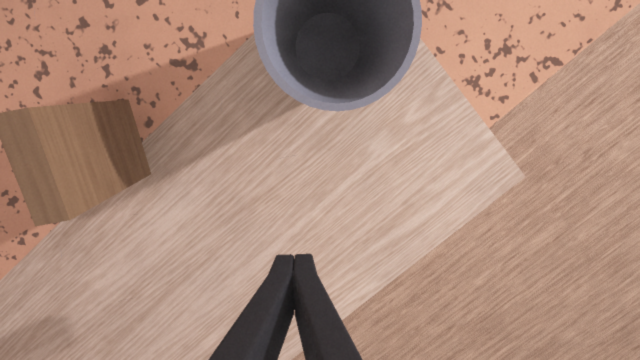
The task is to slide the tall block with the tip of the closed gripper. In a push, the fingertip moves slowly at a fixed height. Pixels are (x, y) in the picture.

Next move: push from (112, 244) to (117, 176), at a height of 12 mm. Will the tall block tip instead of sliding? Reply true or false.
false
